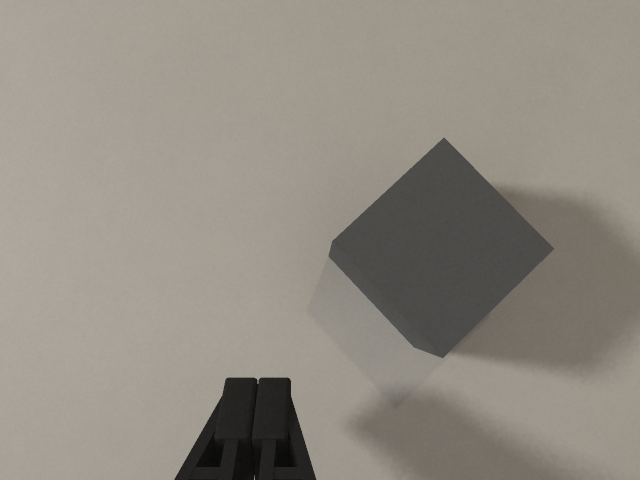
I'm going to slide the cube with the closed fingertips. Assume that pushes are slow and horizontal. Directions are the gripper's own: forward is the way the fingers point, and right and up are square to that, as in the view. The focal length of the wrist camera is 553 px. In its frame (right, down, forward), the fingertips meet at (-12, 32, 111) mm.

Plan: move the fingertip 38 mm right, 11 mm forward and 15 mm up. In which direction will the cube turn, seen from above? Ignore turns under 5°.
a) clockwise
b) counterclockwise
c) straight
b

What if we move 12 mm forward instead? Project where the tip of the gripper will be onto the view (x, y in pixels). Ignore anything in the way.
(264, 358)
